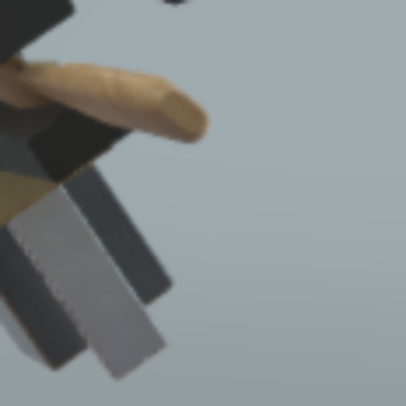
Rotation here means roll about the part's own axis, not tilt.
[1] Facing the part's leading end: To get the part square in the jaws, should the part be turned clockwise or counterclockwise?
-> clockwise
